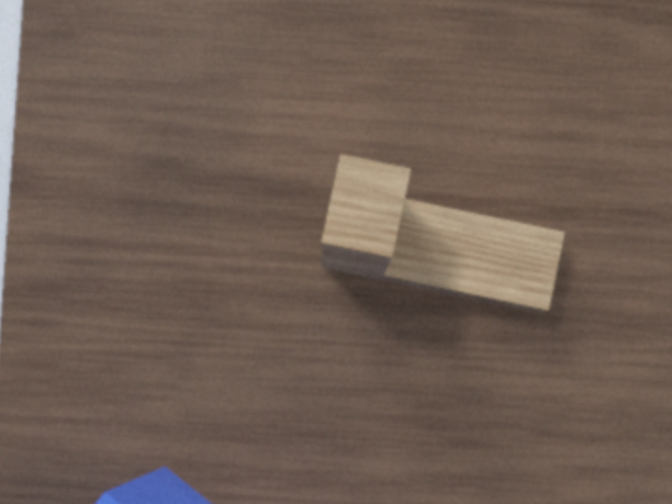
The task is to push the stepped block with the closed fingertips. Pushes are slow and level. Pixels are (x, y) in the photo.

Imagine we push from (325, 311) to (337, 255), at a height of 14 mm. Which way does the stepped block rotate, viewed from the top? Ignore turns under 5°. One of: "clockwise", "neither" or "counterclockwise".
clockwise
